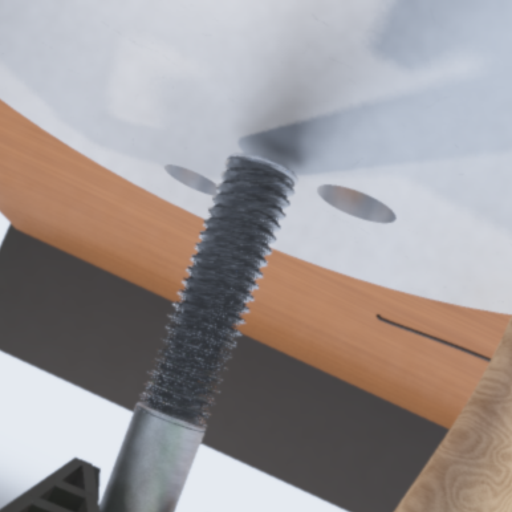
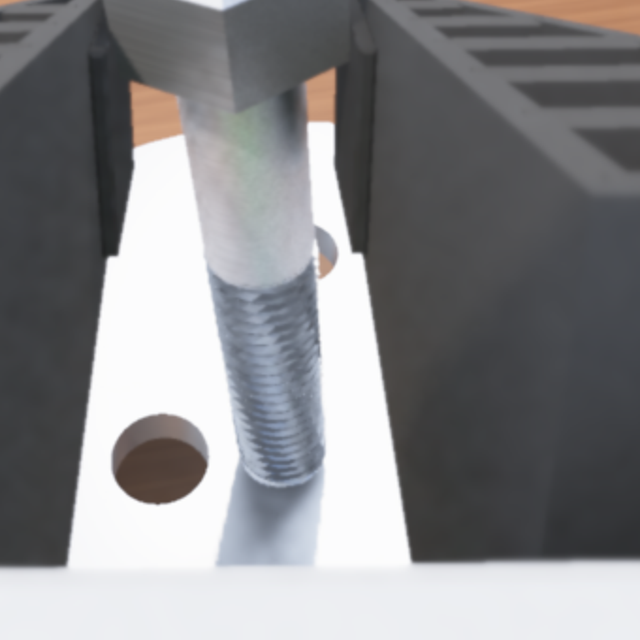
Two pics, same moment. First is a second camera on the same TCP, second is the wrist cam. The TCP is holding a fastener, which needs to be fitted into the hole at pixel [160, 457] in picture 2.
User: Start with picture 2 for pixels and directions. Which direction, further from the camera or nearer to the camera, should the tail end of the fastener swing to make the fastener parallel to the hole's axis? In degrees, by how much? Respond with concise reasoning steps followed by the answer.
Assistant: Tip at [282, 446]
50 mm back along its center line: [252, 183]
If it were straight, that would be at [294, 181]
The difference has a component of 0.3 px nearer to the camera
At about 7.52 px/mm, that's 0.3 / 7.52 = 0.0 mm
Its tail end leans asin(0.0 / 50) = 0° that way
Answer: 0°

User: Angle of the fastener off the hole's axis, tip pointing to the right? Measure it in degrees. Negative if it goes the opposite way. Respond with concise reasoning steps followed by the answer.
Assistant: Tip at [282, 446]
50 mm back along its center line: [252, 183]
If it were straight, that would be at [294, 181]
The difference has a component of 42.4 px to the left
At about 10.27 px/mm, that's 42.4 / 10.27 = 4.1 mm
Its tail end leans asin(4.1 / 50) = 5° that way, so its tip points to the right
Answer: +5

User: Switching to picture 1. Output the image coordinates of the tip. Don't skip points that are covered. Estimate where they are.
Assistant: [263, 168]

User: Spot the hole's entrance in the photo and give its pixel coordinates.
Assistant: [355, 204]

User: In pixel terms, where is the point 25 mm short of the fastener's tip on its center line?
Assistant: [206, 320]

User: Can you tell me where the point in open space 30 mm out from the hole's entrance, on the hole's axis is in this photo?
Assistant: [274, 376]

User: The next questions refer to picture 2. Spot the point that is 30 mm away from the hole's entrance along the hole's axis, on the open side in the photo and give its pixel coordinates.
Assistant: [144, 319]

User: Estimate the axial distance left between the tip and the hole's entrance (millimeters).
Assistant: 1.7

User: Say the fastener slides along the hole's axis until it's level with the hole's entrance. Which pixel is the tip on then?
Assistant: [282, 453]

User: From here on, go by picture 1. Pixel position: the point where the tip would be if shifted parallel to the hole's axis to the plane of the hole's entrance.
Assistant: [267, 158]

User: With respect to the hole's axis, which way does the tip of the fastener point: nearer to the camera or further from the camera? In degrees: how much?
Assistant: 1° nearer
